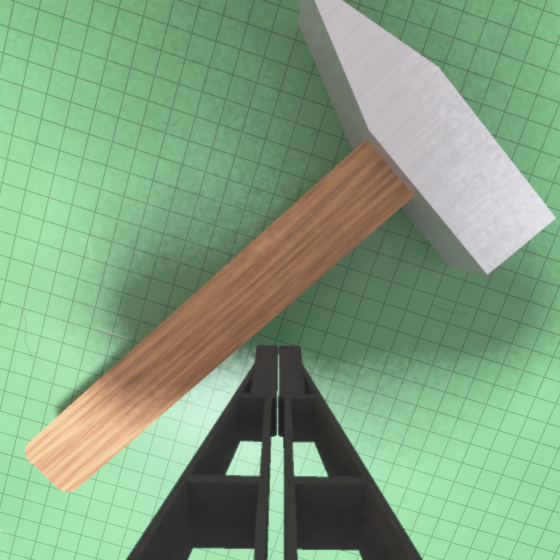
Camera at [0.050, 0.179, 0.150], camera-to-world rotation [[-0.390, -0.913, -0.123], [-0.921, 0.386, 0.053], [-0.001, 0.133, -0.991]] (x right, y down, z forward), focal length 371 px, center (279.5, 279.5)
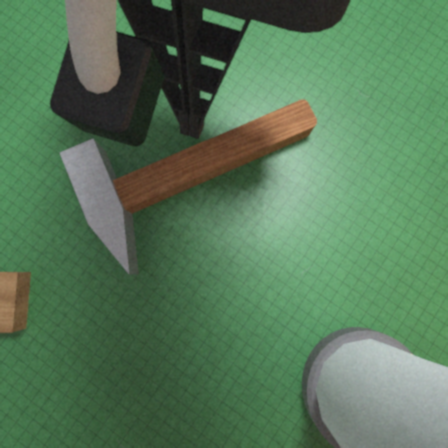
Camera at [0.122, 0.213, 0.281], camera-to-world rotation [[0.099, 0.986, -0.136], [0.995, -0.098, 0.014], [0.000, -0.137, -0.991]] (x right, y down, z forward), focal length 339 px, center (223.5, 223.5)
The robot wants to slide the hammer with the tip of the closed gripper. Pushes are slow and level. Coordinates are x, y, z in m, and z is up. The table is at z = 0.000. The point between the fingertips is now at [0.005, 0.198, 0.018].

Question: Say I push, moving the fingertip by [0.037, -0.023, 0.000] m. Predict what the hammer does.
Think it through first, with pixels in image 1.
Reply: The push goes from [278, 363] to [297, 247].
In image 1, it goes mostly up.
The center of mass is at [400, 169]. Projected to the push's height, it's at [405, 167].
The push's line passes left of the center of mass.
Pushing up, left of the center of mass, turns it clockwise.
Answer: It slides, and turns clockwise by about 20° (seen from above).
